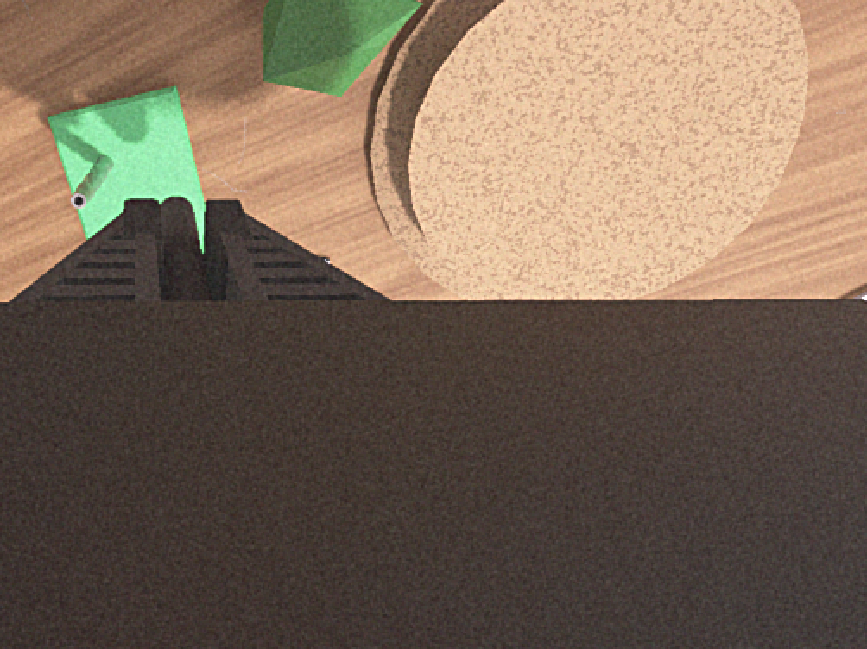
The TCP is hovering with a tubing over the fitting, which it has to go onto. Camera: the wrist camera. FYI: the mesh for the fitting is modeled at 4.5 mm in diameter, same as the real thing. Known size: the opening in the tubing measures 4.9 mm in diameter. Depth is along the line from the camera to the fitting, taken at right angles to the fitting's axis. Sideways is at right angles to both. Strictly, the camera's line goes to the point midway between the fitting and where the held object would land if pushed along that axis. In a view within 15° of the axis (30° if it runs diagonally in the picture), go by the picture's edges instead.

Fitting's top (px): (78, 201)
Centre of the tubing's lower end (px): (175, 213)
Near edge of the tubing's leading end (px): (184, 197)
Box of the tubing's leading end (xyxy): [156, 195, 194, 230]
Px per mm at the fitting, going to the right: 4.7
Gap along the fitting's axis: 2.5 mm
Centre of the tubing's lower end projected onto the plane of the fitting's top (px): (177, 209)
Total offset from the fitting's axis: 21.6 mm
